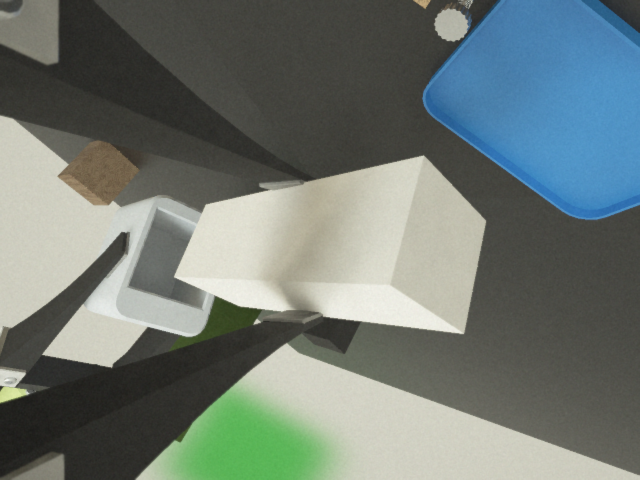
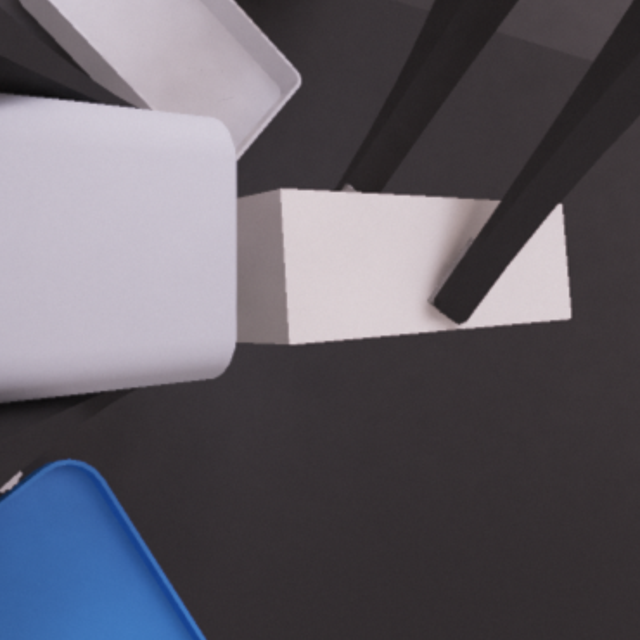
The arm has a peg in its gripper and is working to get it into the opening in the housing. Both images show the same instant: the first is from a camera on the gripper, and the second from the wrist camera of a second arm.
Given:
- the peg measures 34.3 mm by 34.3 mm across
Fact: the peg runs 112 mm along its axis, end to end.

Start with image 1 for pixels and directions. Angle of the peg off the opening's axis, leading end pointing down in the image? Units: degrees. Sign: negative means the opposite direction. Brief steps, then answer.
Leading end at (223, 256)
50 mm back along its center line: (293, 254)
If it were straight, that would be at (293, 254)
The difference has a component of 0.1 px up in the image
At about 2.75 px/mm, that's 0.1 / 2.75 = 0.0 mm
Its back end leans asin(0.0 / 50) = 0° that way
=> 0
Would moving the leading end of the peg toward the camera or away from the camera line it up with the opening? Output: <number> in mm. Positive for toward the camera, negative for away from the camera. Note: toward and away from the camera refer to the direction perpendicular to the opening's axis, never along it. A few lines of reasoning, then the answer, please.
Image 1: leading end at (223, 256), opening at (181, 260)
Image 2: leading end at (236, 270), opening at (141, 246)
Let g be the gap along the axis, d the offset away from image 1's camera, and s the offset downward in image 1
s ≈ -1.0 mm
In image 1 it looks 17.8 mm out along the axis: 0.42 g + 0.91 d + 0.01 s = 17.8
In image 2 it looks 22.7 mm out along the axis: 0.85 g - 0.19 d + 0.49 s = 22.7
Solving: g = 28.7 mm, d = 6.3 mm
=> +6.3
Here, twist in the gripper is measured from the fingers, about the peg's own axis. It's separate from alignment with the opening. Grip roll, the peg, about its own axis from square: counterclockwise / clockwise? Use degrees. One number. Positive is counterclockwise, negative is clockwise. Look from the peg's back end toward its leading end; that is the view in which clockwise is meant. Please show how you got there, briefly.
Across its leading end, its midline runs from (208, 292) to (236, 222)
Square in the fingers, that would run from (224, 294) to (222, 218)
So it's rolled about 26° clockwise
=> -26
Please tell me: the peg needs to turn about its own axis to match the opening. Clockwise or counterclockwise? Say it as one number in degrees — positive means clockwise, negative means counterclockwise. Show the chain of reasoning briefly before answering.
Across its leading end, its midline runs from (208, 292) to (236, 222)
Matched to the opening, that would run from (211, 293) to (234, 221)
So it's rolled about 5° clockwise
=> -5
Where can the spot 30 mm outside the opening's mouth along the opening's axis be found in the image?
(211, 259)
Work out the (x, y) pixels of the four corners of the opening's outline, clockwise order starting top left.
(158, 208), (225, 238), (202, 308), (129, 285)
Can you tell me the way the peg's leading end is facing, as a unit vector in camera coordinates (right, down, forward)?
[-0.68, 0.04, 0.73]
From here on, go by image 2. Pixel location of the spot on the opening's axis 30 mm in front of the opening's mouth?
(249, 246)
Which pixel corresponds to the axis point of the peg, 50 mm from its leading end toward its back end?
(378, 267)
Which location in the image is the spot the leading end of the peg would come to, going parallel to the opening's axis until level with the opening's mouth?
(133, 272)
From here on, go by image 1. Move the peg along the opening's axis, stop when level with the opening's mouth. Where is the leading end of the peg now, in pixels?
(193, 257)
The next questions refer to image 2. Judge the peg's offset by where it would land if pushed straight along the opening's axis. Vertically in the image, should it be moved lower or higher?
Higher
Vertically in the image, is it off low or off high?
Low
